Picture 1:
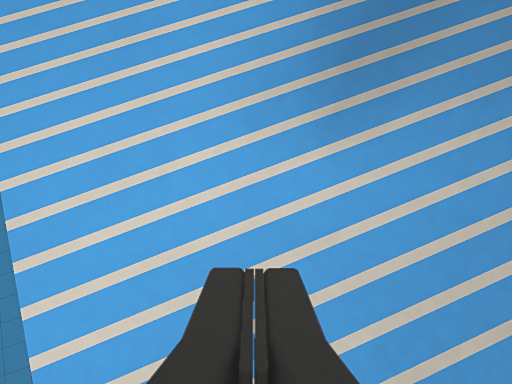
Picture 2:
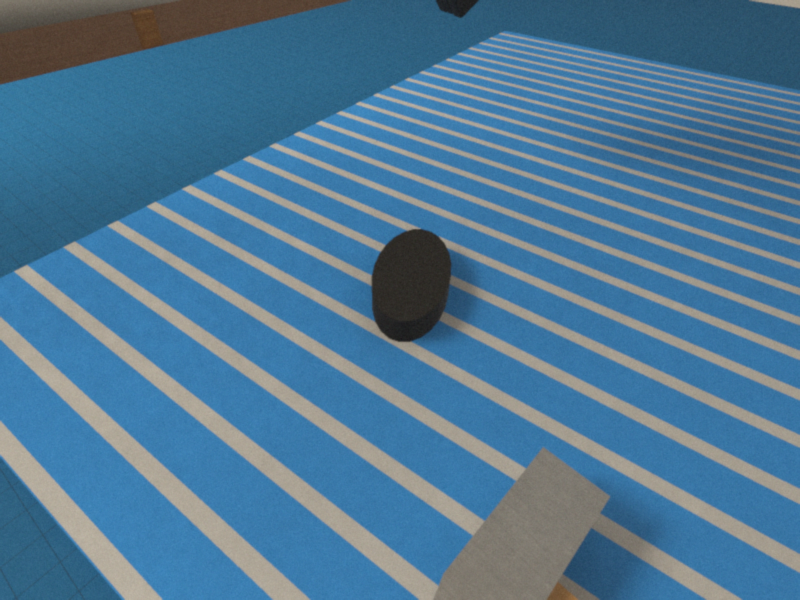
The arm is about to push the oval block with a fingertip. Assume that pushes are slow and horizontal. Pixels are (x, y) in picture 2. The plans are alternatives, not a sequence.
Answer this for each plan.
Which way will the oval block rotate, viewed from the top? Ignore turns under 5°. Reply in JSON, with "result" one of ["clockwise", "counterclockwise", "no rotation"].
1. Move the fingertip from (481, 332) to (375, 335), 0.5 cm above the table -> {"result": "clockwise"}
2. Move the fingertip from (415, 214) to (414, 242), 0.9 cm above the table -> {"result": "no rotation"}
